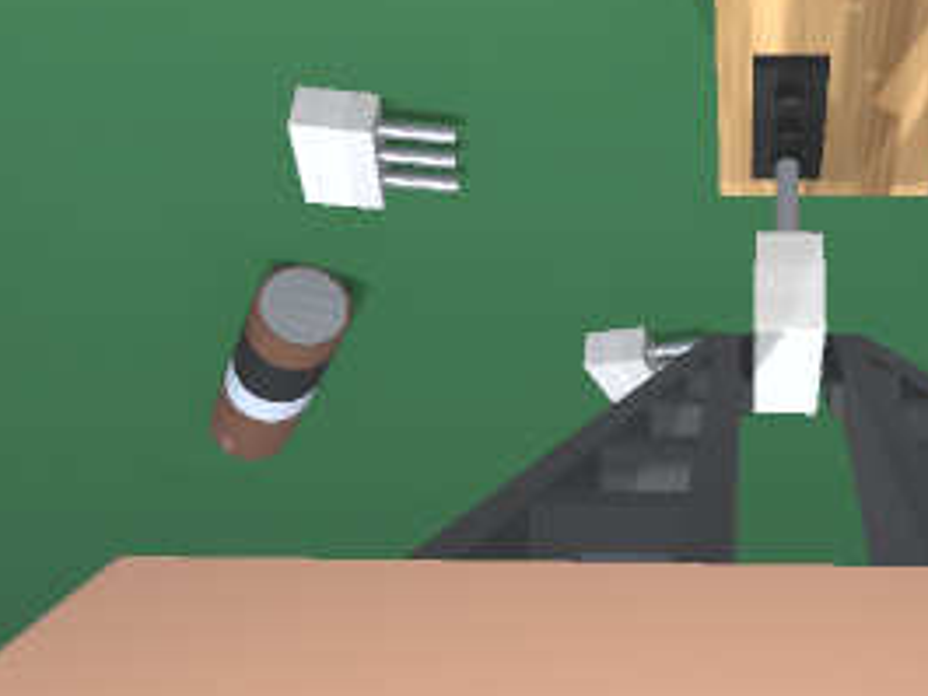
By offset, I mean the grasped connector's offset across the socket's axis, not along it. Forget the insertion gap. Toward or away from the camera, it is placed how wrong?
Too far away from the camera
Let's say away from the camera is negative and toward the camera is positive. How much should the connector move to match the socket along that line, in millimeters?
+5 mm
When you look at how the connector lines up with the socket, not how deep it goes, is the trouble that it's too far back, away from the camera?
Yes
